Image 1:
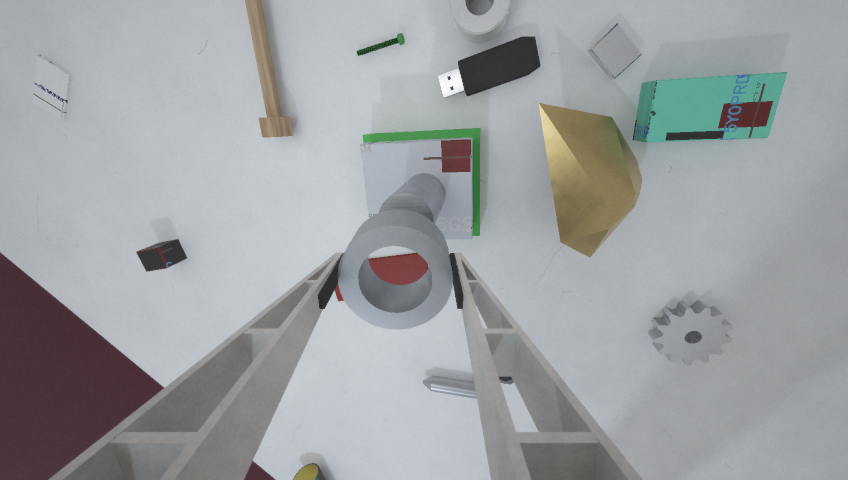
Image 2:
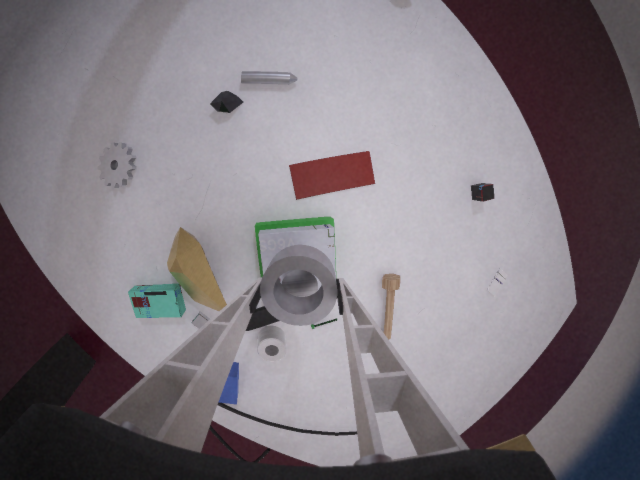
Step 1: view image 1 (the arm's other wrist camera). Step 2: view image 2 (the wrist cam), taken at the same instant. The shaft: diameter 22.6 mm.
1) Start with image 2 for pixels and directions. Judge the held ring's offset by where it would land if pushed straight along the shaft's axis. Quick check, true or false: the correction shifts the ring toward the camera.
False
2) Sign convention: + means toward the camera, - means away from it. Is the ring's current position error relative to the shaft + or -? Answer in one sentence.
The error is +.
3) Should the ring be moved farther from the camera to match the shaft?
Yes
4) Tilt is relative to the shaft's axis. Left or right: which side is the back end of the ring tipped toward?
Left
